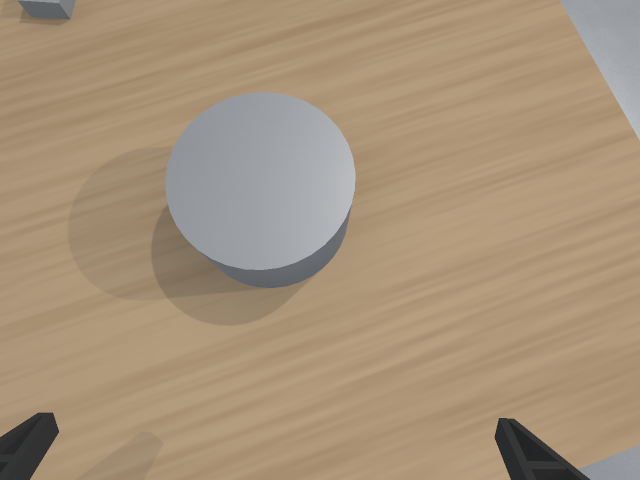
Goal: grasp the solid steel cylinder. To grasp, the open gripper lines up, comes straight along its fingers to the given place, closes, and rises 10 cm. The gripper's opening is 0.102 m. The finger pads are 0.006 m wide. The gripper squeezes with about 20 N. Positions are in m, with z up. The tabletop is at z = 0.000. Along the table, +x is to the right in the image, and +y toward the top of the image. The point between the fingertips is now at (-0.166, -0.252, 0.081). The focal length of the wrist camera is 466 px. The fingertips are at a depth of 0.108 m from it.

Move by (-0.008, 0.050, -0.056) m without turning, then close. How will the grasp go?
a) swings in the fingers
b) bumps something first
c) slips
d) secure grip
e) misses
c

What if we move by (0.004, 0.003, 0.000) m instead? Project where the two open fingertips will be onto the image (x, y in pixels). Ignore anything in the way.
(74, 406) and (511, 412)

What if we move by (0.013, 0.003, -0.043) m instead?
(172, 394) and (488, 398)

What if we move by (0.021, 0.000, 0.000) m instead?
(145, 422) and (585, 427)

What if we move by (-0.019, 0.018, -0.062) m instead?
(104, 348) and (379, 351)

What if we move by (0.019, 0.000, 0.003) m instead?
(133, 423) and (585, 429)

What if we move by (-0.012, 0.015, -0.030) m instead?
(77, 357) and (414, 361)
